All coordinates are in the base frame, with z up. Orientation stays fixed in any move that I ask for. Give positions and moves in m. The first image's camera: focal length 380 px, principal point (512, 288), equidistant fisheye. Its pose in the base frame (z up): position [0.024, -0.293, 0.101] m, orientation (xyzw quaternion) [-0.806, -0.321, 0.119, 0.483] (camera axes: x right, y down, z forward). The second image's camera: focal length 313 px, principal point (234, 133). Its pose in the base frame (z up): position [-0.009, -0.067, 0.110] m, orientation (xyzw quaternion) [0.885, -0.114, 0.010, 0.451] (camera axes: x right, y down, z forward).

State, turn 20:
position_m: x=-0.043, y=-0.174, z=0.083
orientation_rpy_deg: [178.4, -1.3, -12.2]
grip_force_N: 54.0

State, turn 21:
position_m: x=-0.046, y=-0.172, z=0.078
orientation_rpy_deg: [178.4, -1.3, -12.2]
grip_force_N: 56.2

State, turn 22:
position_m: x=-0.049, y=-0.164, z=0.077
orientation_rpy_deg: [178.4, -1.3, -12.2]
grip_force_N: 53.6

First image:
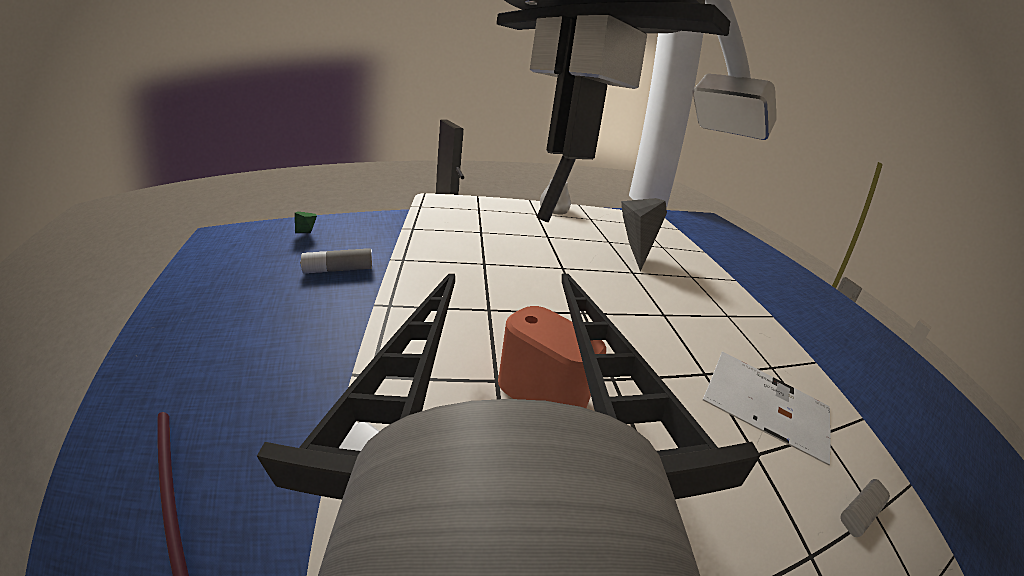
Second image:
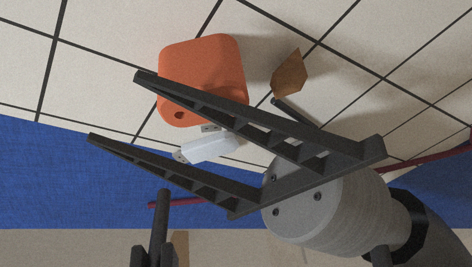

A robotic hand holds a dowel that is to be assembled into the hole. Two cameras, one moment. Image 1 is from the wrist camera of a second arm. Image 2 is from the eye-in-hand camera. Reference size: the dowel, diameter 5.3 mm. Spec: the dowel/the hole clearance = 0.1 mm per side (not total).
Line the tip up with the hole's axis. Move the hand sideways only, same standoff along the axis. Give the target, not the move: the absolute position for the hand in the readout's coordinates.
x=-0.043, y=-0.169, z=0.077

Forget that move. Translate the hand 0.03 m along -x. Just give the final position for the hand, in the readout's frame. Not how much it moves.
x=-0.079, y=-0.164, z=0.077

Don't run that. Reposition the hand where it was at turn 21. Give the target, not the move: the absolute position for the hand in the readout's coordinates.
x=-0.046, y=-0.172, z=0.078

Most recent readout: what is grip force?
53.6 N
